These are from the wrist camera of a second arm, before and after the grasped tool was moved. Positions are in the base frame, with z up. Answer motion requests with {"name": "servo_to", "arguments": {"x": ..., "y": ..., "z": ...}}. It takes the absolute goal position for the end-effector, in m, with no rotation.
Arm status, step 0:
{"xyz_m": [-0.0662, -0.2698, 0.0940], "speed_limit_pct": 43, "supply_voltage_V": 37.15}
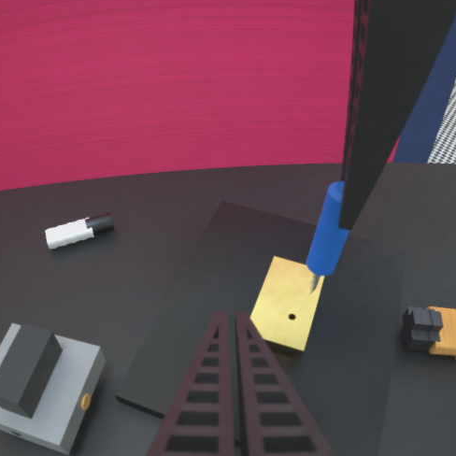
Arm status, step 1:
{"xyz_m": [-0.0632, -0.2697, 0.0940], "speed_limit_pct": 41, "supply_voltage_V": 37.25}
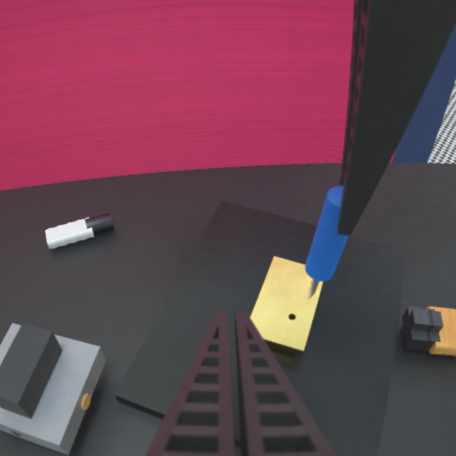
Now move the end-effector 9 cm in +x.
{"name": "servo_to", "arguments": {"x": 0.0268, "y": -0.2697, "z": 0.0940}}
